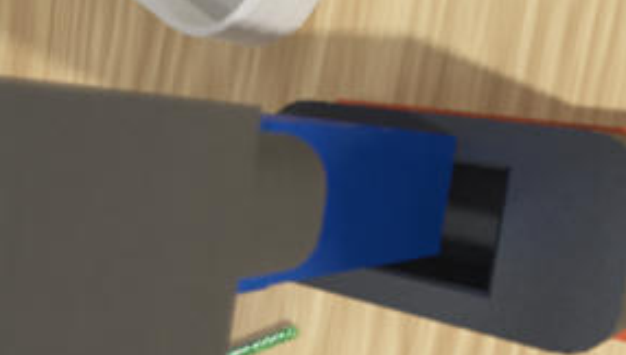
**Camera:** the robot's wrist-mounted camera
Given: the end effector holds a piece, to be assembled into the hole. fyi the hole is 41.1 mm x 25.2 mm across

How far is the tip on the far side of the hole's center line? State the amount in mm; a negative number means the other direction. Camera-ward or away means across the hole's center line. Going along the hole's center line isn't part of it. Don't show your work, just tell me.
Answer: 7.7

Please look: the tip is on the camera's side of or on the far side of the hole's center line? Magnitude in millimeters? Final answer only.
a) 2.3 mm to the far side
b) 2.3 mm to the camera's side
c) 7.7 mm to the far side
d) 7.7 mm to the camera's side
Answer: c

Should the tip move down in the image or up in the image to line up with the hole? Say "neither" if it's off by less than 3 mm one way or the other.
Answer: Down

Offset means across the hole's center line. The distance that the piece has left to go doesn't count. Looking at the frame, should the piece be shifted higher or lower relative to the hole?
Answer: Lower
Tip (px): [355, 179]
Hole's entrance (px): [395, 212]
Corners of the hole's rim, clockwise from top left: [317, 142], [505, 169], [485, 293], [302, 249]
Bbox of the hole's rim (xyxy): [302, 142, 505, 293]
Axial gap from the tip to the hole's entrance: 2.2 mm
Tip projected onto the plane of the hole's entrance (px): [359, 179]
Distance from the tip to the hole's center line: 10.8 mm
